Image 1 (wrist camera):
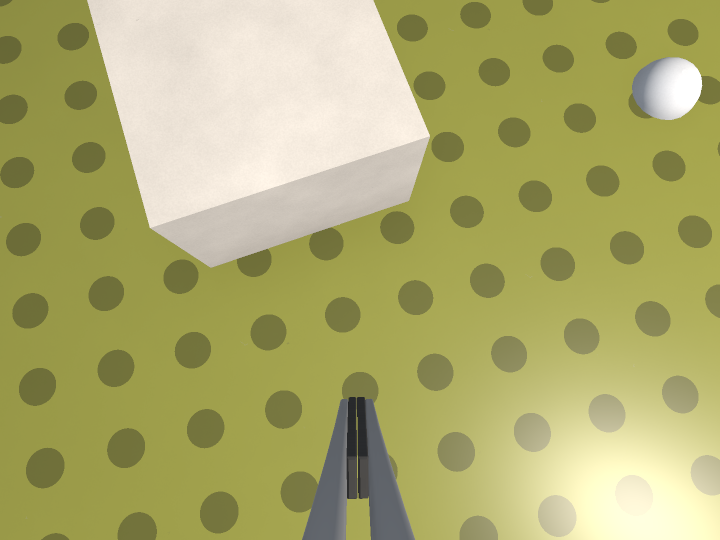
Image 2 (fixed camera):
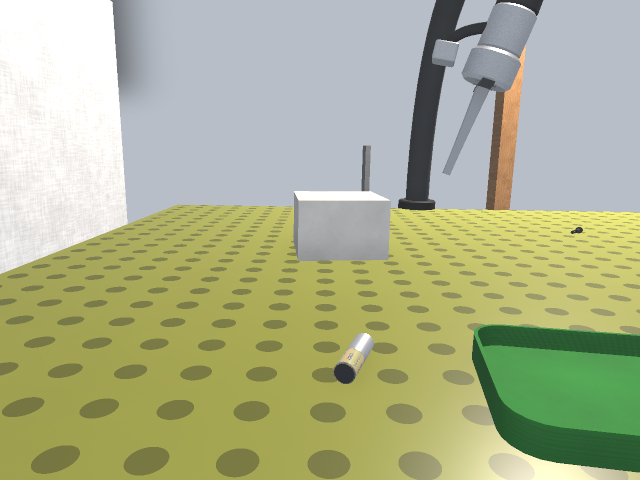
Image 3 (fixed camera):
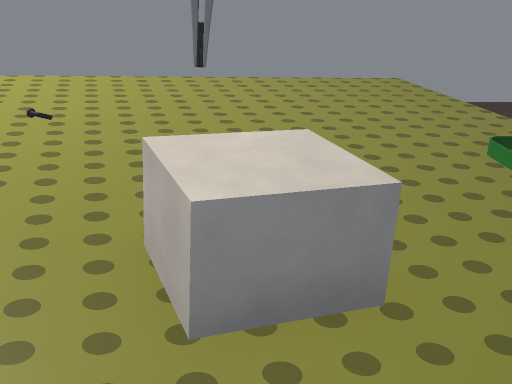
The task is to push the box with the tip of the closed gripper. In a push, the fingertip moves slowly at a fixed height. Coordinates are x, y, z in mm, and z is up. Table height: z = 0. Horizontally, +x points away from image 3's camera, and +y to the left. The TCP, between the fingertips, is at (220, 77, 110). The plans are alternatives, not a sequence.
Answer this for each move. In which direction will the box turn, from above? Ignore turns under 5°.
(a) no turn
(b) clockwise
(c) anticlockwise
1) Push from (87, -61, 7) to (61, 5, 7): b
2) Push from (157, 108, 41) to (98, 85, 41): c
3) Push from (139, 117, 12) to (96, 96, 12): c
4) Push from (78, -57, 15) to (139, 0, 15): c
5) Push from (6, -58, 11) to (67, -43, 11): c
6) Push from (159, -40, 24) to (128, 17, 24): c
